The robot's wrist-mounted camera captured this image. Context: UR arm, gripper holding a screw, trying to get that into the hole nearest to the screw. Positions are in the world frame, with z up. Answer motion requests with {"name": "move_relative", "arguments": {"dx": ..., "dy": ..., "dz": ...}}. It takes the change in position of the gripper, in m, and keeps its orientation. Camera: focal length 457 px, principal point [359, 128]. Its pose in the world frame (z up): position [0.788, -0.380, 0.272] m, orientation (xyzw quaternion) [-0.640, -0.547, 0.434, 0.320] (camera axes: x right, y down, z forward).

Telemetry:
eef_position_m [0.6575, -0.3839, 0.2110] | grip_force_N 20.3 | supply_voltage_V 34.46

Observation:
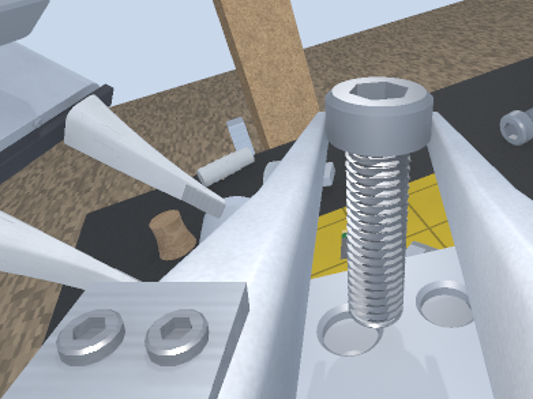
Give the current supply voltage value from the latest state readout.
34.46 V
